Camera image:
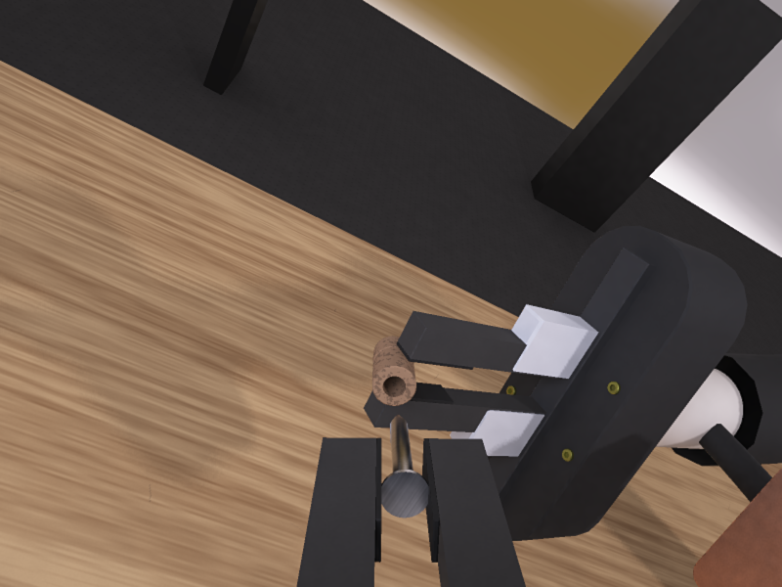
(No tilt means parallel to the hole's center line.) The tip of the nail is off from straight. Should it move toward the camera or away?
toward
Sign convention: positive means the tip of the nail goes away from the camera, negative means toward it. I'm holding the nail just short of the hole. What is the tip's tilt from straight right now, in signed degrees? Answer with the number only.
7
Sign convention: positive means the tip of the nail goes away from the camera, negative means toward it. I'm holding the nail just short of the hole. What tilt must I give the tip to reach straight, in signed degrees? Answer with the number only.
-7
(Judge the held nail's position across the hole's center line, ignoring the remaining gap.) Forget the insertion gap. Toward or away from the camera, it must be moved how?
Away from the camera
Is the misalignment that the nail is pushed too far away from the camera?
No
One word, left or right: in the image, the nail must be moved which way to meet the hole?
left
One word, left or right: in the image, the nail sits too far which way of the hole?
right
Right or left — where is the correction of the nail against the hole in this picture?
Left
